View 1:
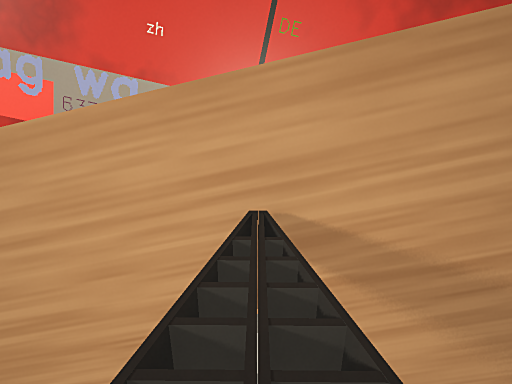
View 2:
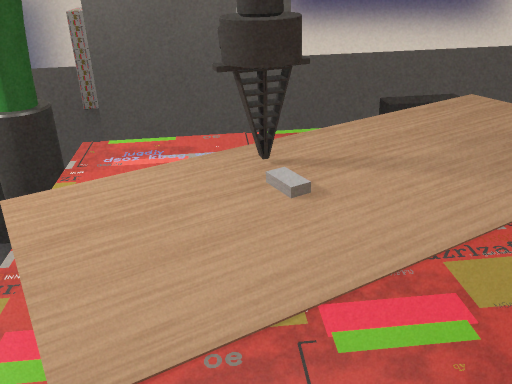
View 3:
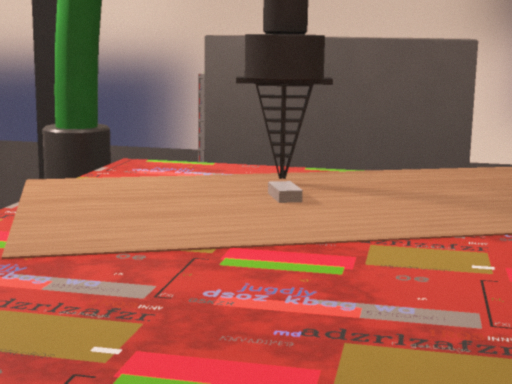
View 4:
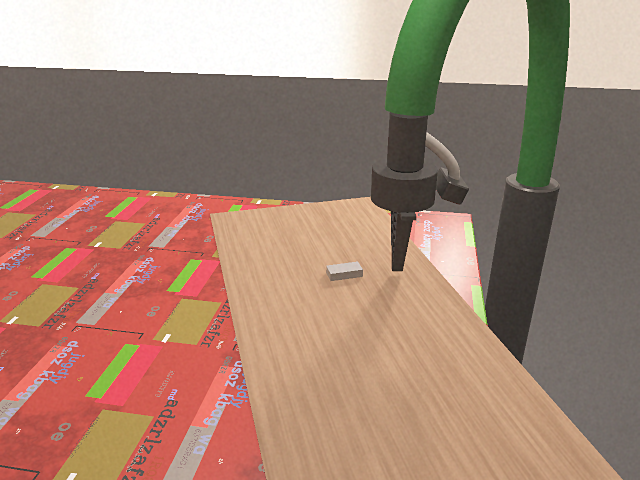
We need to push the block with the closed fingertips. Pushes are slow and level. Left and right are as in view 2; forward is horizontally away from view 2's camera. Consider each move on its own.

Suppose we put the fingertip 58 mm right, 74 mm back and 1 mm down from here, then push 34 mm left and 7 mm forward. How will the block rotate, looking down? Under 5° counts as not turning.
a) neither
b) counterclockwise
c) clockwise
c

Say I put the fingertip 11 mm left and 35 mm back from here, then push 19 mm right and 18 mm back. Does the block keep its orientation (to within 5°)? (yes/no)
yes

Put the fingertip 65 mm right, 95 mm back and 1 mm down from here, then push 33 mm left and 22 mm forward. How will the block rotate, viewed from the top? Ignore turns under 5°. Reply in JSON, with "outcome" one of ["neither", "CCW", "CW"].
{"outcome": "neither"}

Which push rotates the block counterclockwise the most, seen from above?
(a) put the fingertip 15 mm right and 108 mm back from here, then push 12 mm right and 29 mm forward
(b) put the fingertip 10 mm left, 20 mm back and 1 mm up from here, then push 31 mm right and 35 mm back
(a)

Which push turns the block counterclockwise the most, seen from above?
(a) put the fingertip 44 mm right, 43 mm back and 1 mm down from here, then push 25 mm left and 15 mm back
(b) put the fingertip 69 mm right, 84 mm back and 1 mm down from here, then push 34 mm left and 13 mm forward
(a)

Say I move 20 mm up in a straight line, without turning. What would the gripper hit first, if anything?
Nothing

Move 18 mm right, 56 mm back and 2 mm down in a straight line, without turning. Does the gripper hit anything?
Yes.

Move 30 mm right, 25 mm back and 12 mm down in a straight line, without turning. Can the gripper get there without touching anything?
No.
